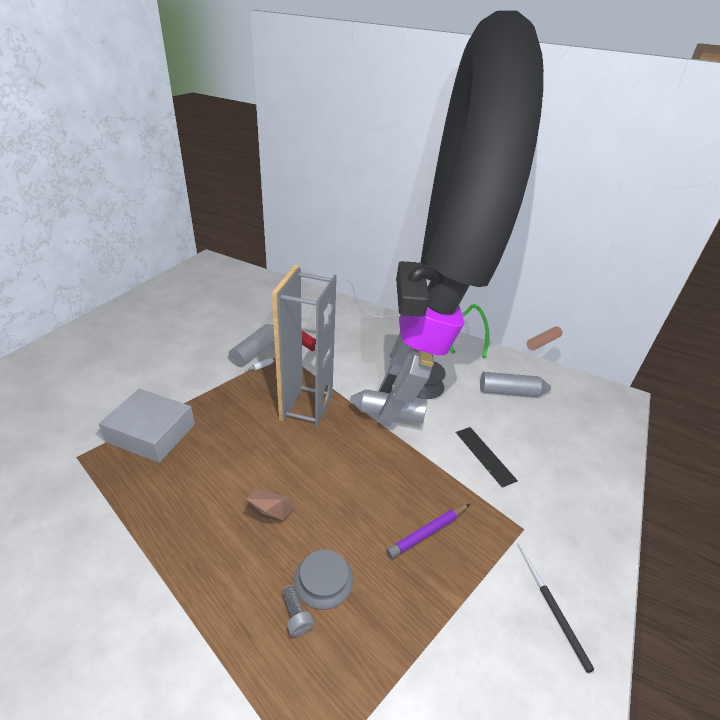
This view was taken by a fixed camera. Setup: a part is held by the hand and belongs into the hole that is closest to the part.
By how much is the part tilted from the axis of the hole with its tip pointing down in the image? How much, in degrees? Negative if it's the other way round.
2
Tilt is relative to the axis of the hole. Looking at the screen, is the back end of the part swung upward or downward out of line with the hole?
upward
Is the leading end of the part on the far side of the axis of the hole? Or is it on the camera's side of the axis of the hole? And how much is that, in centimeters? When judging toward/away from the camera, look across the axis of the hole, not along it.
Hard to tell from this view: probably between 0.70 cm to the camera's side and 1.80 cm to the far side. A closer look or another angle would help.
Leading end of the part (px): (350, 398)
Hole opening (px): (326, 395)
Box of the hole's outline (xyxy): [322, 383, 329, 406]
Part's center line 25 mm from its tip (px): (368, 401)
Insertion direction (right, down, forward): [-0.96, -0.21, 0.17]
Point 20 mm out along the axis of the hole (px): (340, 398)
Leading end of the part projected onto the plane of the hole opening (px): (326, 392)
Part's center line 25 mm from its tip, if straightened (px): (368, 402)
